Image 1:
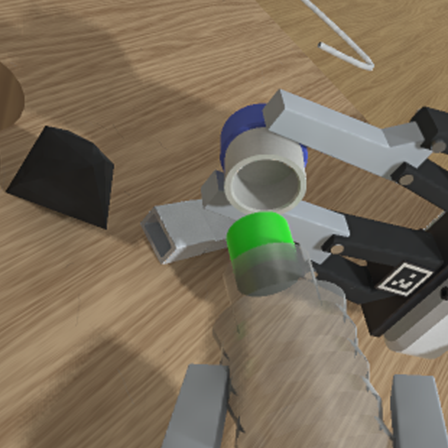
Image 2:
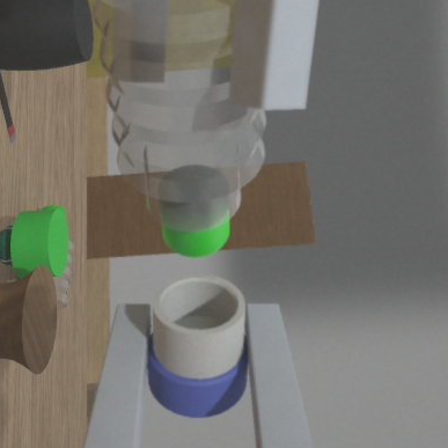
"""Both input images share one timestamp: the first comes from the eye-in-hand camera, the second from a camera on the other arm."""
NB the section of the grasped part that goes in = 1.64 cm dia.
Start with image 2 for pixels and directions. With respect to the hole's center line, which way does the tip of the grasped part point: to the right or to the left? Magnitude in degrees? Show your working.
Tip at (196, 232)
50 mm back along its center line: (184, 51)
If it were straight, that would be at (199, 29)
The difference has a component of 14.0 px to the left
At about 4.88 px/mm, that's 14.0 / 4.88 = 2.9 mm
Its tail end leans asin(2.9 / 50) = 3° that way, so its tip points to the right
=> Right, 3°
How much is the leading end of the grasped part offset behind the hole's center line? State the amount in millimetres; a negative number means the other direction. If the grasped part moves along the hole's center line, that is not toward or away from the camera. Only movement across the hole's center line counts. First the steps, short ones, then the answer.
Image 2: tip at (196, 232), hole at (199, 301)
Image 1: tip at (256, 229), hole at (265, 187)
Let g be the gap along the axis, d the offset away from image 2's camera, and s the offset to the right in image 2
s ≈ -1.1 mm
In image 2 it looks 16.0 mm out along the axis: 0.79 g + 0.62 d = 16.0
In image 1 it looks 11.0 mm out along the axis: 0.64 g - 0.45 d - 0.61 s = 11.0
Solving: g = 18.1 mm, d = 2.8 mm
=> 2.8
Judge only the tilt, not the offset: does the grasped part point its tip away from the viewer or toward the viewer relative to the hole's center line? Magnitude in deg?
Away, 16°
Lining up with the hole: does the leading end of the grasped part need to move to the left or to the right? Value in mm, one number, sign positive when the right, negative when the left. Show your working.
Tip at (196, 232), hole at (199, 301)
Gap along the axis ≈ 18.1 mm
Pushed straight in, it lands at (194, 294)
Its miss has a component of 4.2 px to the left
Scale that way ≈ 3.93 px/mm
Offset = 4.2 / 3.93 = 1.1 mm
=> 1.1
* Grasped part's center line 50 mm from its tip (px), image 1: (308, 420)
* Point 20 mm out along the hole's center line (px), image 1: (268, 236)
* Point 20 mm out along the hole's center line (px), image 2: (200, 232)
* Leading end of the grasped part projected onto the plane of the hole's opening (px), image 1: (255, 185)
